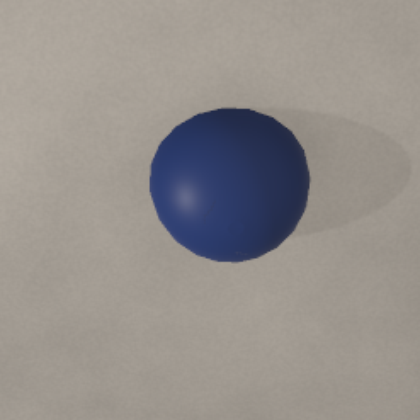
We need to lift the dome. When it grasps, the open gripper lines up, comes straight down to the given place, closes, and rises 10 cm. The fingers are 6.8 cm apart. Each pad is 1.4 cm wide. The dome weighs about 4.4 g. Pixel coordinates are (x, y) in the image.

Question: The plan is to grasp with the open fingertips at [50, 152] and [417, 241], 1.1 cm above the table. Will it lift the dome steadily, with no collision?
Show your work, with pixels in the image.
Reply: Way in: clear.
The fingers overlap it by 0.4 cm from their tips.
They meet a corner or a slope.
That's too steep for friction to hold.
Answer: No.
